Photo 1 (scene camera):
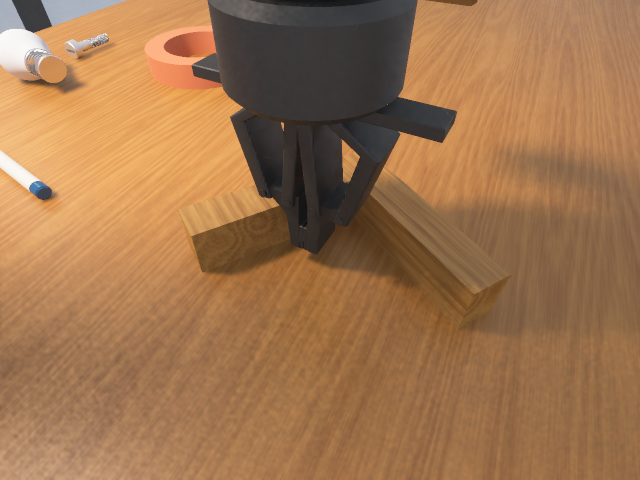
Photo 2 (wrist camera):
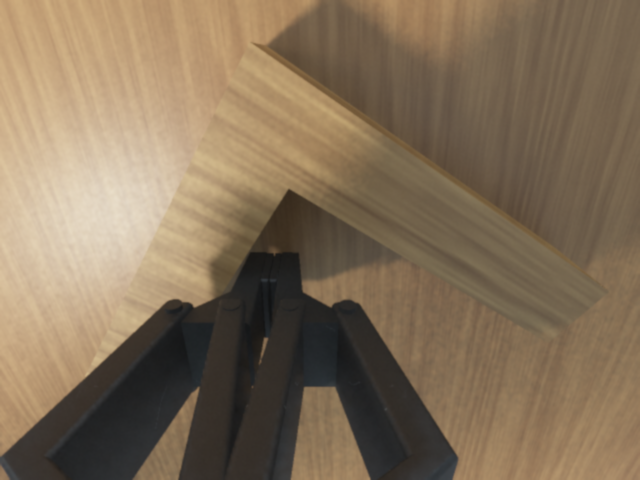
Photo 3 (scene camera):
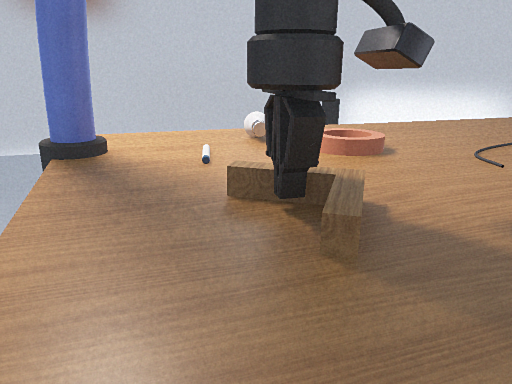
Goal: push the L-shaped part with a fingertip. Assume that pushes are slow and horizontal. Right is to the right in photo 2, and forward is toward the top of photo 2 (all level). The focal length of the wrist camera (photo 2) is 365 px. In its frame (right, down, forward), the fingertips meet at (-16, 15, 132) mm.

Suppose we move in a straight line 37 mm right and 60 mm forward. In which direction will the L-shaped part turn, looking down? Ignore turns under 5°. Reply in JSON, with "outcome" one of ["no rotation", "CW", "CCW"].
{"outcome": "no rotation"}

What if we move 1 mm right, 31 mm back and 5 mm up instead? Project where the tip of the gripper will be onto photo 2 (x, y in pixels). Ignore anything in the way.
(281, 354)
